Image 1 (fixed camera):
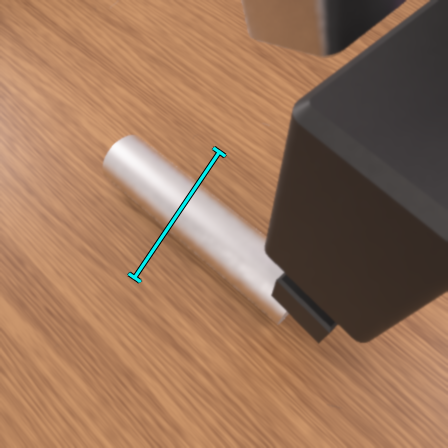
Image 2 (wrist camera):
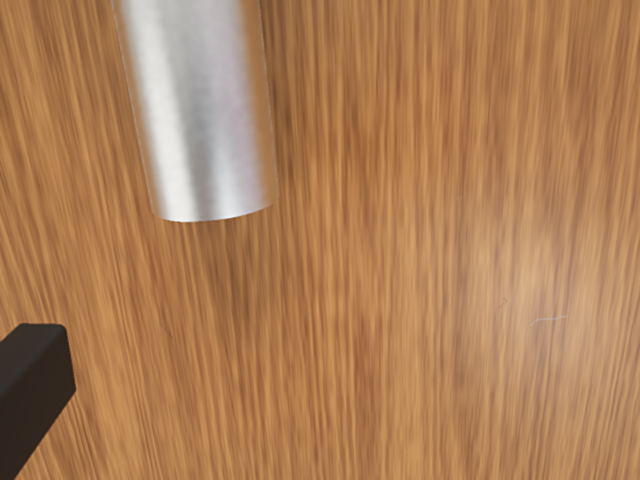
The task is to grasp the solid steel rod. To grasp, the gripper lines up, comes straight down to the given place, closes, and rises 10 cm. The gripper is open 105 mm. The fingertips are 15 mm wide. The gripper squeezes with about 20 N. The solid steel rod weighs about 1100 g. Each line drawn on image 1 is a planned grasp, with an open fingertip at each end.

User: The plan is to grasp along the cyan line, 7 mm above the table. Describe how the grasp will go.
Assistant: It swings in the fingers, since they grip too far from its center of mass.
